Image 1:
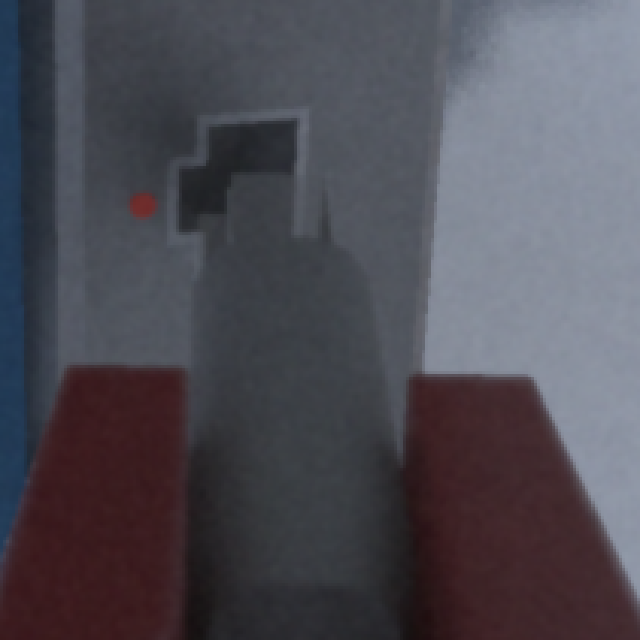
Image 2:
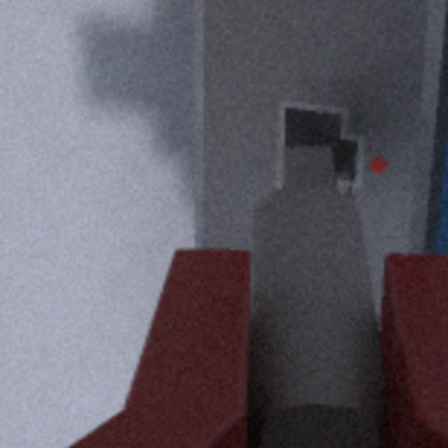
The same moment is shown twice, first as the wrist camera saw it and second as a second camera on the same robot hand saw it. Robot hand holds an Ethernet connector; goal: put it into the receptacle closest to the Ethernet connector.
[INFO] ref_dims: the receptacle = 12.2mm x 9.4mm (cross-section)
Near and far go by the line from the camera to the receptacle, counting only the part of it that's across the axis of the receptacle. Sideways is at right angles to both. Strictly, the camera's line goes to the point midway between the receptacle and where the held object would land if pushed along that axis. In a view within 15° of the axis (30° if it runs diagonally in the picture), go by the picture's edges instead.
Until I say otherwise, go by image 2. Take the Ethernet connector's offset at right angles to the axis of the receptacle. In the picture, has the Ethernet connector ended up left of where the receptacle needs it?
No

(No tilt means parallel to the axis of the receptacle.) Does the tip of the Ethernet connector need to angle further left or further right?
Further right

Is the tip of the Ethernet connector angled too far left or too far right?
Too far left
